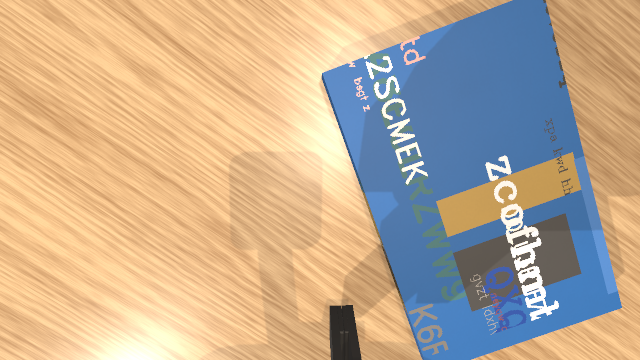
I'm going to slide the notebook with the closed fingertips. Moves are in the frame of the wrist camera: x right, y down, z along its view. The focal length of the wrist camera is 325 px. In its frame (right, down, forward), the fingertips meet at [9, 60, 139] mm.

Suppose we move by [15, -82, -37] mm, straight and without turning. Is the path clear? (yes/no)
yes
